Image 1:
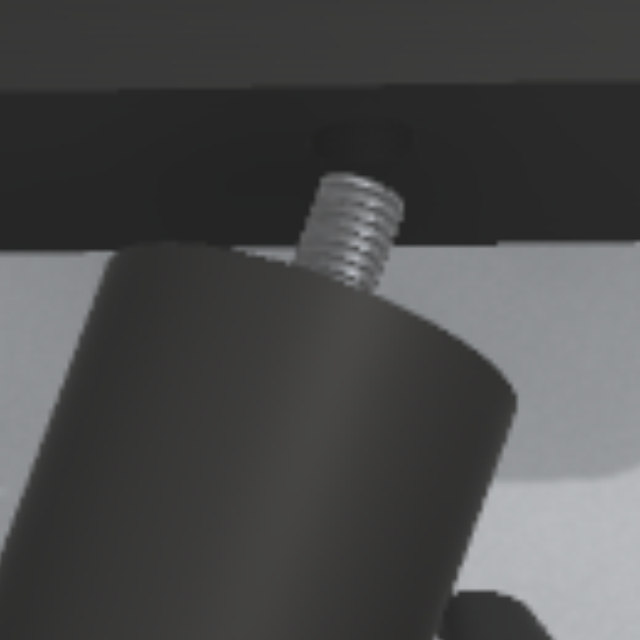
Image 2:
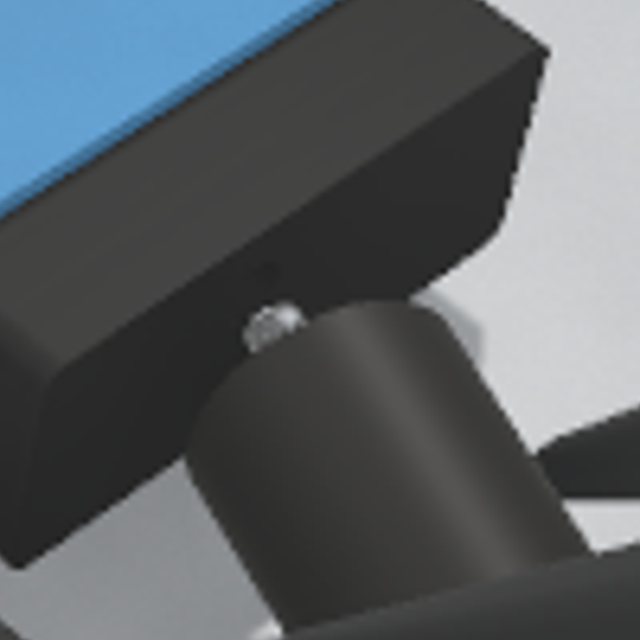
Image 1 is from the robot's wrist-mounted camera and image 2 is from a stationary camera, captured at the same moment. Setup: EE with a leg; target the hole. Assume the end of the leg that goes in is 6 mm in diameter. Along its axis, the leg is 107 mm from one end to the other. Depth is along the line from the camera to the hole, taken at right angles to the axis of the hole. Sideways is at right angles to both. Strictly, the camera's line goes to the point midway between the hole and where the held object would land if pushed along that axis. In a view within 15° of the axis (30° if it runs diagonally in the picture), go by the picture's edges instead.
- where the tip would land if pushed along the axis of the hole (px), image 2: (250, 307)
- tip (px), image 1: (363, 193)
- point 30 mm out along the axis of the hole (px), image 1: (376, 599)
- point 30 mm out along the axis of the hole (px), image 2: (493, 483)
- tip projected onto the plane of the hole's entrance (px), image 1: (362, 154)
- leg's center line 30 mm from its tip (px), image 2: (419, 563)
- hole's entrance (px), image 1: (363, 141)
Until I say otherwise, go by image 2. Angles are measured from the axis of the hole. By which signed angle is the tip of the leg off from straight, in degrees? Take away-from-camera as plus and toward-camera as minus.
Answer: +13°
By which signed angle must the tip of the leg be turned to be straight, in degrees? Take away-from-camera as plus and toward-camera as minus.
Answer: -13°
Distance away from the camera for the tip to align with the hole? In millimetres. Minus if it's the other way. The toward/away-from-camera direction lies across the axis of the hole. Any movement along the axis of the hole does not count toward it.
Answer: -1.7
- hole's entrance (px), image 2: (253, 292)
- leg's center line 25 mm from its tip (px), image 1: (235, 548)
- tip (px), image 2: (271, 324)
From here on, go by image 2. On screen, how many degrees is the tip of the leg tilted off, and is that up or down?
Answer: 16°, up
